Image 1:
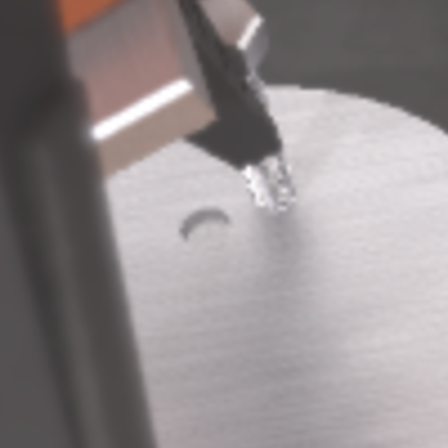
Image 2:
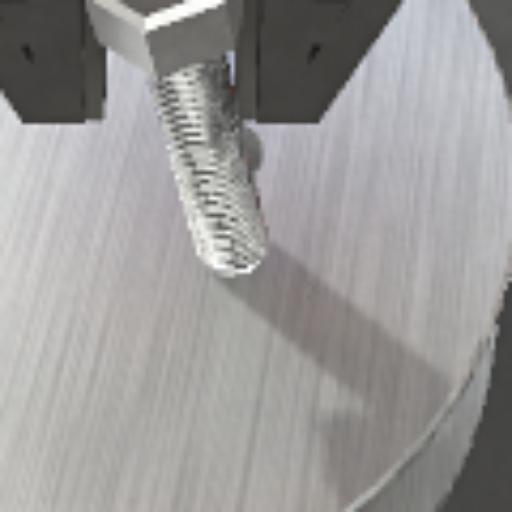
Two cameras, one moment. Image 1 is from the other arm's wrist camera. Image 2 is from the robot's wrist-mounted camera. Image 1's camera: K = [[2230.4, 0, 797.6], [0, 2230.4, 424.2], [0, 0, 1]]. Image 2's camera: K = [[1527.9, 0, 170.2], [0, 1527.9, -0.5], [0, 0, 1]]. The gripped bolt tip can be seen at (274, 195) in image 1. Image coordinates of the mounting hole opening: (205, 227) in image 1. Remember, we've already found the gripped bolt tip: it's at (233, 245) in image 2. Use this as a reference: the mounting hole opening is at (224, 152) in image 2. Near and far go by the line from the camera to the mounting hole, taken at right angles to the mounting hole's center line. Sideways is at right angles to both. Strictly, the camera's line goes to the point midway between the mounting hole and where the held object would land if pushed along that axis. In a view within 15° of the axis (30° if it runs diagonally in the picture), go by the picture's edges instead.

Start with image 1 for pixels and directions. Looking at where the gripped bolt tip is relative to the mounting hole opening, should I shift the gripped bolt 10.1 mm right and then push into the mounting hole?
Not yet. That move goes the wrong way. Tilt the gripped bolt's upper end 5.2° away from the camera, pivoting on its bottom. Move the gripped bolt 10.1 mm left. Then guide it straight in.
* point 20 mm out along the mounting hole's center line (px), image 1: (166, 128)
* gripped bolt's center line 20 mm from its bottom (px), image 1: (244, 104)
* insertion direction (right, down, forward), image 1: [0.03, 0.57, 0.82]
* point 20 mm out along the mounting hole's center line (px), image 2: (212, 7)
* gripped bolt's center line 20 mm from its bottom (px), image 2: (197, 106)
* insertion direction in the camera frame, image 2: [0.07, 0.64, 0.77]
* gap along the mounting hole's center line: 1.3 mm
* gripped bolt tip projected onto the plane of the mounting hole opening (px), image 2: (233, 253)
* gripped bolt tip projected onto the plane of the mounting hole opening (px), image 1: (276, 202)
